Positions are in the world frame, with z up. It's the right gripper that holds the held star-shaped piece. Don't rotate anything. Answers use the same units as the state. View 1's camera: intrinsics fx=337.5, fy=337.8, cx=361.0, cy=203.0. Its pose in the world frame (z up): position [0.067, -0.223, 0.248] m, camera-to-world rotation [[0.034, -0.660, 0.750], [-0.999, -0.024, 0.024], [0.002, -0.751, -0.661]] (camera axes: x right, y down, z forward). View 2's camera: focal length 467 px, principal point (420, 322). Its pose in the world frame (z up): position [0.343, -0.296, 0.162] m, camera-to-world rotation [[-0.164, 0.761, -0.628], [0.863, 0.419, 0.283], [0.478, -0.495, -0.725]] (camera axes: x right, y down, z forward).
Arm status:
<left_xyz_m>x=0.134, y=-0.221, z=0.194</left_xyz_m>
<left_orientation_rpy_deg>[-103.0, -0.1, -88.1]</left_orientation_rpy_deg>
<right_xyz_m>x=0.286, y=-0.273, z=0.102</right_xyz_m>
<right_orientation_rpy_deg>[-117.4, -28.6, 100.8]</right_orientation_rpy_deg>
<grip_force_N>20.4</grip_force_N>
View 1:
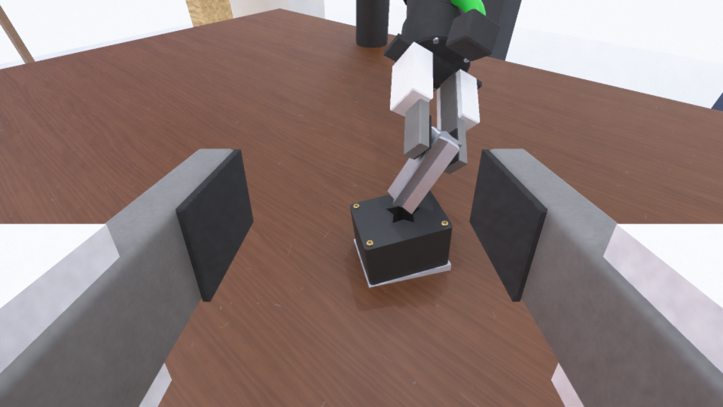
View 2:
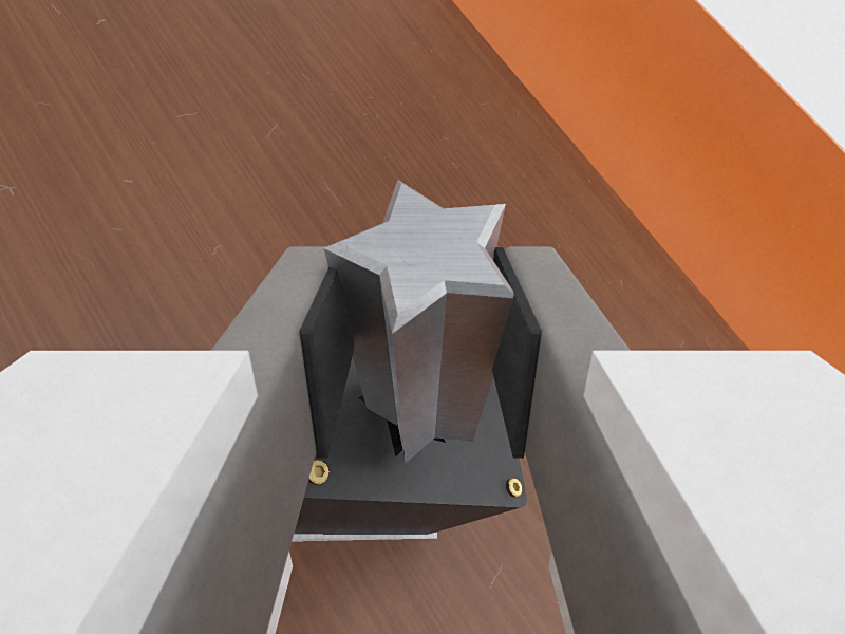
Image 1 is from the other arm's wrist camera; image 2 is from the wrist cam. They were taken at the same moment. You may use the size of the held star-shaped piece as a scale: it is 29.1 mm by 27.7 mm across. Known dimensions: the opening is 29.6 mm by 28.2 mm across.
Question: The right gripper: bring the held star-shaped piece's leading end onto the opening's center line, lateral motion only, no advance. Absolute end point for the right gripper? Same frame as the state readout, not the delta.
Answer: x=0.282, y=-0.274, z=0.102
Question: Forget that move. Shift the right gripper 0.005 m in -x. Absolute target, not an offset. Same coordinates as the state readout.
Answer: x=0.281, y=-0.273, z=0.102
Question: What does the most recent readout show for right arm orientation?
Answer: [-117.4, -28.6, 100.8]
